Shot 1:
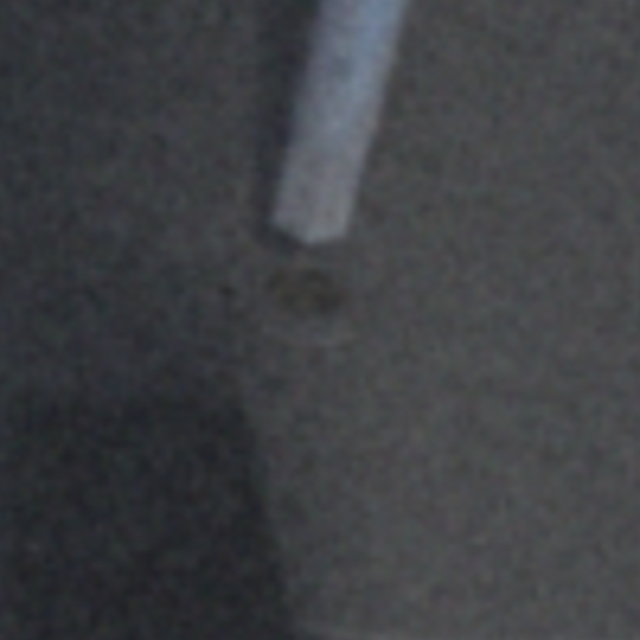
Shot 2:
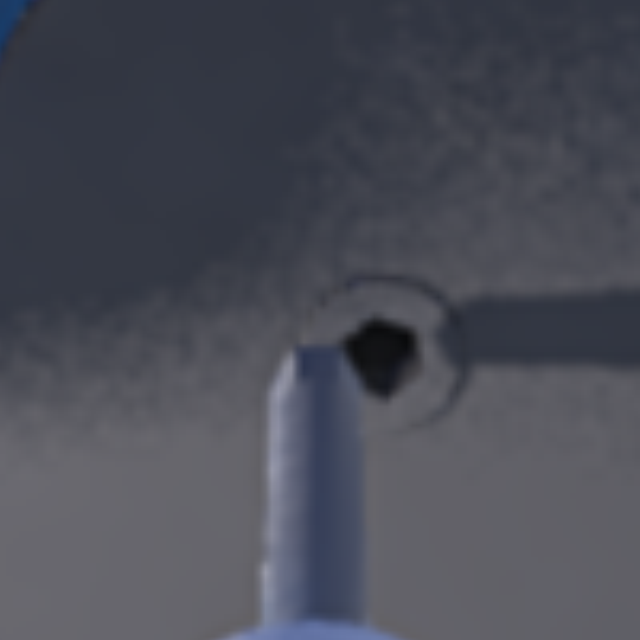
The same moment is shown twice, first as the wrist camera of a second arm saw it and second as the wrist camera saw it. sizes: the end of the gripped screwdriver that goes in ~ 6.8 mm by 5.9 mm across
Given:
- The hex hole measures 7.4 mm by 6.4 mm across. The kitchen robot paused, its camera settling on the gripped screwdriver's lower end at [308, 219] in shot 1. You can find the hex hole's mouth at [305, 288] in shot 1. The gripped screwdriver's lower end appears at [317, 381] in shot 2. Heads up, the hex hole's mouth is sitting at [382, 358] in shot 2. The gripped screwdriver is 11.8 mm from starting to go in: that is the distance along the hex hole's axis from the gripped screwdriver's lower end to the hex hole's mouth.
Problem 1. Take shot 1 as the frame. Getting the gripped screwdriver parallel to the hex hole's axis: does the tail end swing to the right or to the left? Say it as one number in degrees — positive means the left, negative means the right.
0
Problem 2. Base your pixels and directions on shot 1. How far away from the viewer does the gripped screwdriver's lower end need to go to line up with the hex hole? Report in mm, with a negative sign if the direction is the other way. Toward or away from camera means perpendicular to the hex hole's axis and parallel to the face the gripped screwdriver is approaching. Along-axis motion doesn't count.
5.5
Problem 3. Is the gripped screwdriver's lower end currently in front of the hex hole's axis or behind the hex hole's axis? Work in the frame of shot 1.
In front
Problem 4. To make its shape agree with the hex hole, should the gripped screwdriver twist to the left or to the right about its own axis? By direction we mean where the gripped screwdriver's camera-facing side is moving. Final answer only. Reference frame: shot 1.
Left
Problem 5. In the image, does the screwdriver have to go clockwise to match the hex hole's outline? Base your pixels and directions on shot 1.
Yes.
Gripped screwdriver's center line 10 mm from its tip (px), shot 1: [331, 127]
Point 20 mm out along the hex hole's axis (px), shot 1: [349, 107]
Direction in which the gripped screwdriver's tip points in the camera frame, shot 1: [-0.09, 0.79, 0.60]
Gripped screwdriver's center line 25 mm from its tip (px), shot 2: [316, 485]
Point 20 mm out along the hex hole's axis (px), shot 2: [389, 432]
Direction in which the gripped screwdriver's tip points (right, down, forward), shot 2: [0.06, -0.46, 0.89]
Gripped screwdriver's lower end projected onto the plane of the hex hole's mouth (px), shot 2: [316, 339]
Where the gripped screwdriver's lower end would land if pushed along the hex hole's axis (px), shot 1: [282, 326]
